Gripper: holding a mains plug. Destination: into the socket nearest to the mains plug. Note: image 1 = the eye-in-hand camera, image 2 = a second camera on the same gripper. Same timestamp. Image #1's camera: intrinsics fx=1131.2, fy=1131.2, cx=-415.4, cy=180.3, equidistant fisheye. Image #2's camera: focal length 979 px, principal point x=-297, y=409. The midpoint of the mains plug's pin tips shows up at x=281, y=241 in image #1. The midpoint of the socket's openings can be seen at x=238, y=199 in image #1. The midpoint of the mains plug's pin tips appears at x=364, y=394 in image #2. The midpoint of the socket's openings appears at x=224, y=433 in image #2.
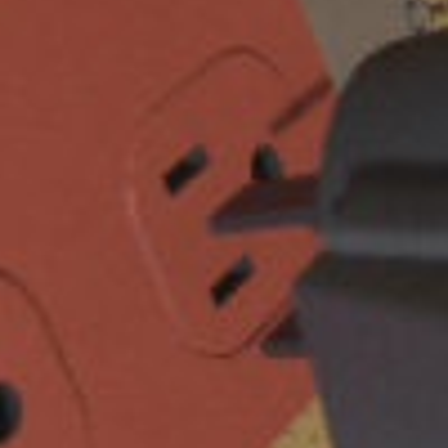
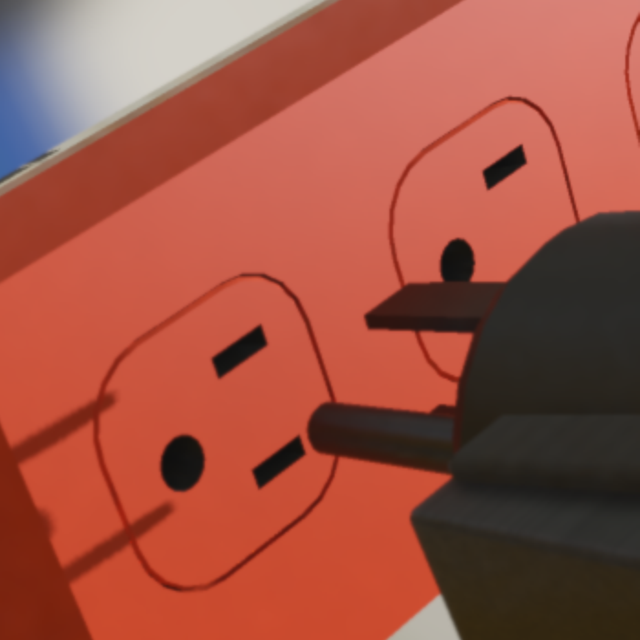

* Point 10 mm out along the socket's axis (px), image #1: x=312, y=192
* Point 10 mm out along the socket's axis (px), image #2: x=319, y=444
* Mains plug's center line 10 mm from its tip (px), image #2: x=486, y=407
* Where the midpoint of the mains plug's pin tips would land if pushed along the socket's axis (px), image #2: x=266, y=388
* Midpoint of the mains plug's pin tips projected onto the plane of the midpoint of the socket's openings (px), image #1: x=206, y=245

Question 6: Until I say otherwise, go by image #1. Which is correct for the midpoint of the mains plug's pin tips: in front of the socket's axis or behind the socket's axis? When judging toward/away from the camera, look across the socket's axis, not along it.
In front

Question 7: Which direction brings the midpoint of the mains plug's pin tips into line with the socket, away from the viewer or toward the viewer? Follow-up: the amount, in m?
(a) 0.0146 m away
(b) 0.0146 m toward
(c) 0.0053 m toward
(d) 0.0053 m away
d

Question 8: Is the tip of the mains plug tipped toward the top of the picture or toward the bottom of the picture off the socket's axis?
Down

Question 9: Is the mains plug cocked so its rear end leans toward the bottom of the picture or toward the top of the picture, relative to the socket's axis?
Up

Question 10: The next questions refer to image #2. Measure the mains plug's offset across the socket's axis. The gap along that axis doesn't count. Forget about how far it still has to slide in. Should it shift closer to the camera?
Yes

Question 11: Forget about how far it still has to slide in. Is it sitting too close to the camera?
No

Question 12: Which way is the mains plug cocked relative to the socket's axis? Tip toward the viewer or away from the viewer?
Toward
